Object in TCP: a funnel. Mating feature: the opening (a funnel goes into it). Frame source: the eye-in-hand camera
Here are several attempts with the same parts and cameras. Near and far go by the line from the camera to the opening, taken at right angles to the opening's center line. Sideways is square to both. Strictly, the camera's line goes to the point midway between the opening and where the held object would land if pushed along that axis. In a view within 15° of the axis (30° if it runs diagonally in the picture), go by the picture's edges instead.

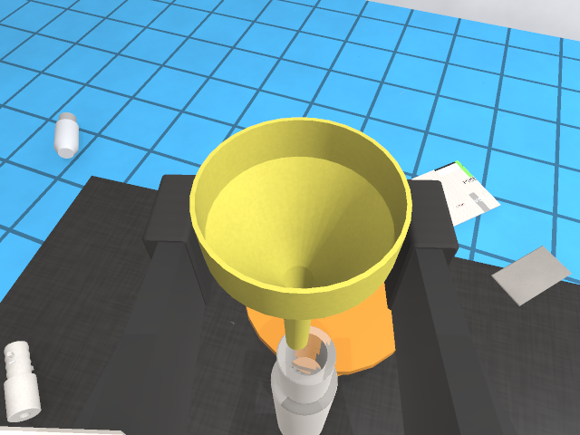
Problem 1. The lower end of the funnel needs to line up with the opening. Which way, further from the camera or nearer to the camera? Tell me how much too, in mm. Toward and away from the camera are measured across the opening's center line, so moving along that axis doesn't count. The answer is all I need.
Further, 1 mm
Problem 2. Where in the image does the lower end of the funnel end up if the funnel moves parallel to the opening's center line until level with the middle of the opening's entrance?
(296, 356)

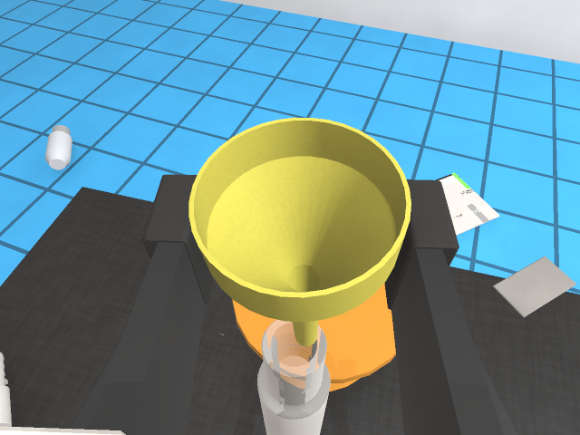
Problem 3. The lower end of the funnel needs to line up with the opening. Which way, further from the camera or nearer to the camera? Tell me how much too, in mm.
Nearer, 1 mm
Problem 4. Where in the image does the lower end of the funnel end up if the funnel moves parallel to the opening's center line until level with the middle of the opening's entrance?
(305, 340)

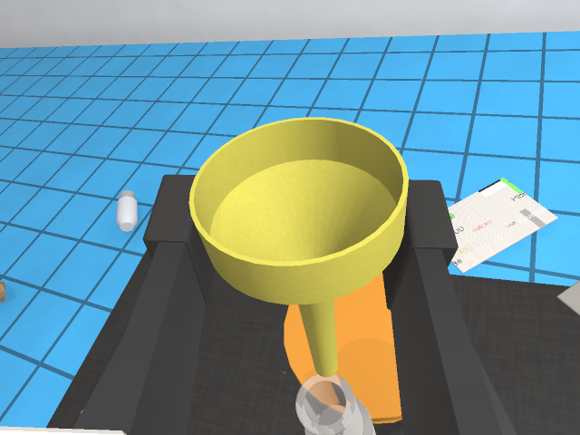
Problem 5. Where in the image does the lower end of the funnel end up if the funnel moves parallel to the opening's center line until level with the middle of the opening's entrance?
(339, 397)

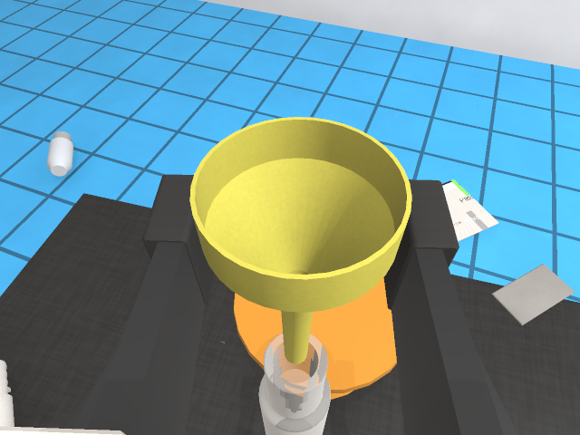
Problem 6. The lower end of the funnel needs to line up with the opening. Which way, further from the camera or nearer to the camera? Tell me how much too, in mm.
Further, 2 mm
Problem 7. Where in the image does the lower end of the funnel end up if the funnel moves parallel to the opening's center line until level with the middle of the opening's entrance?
(295, 364)
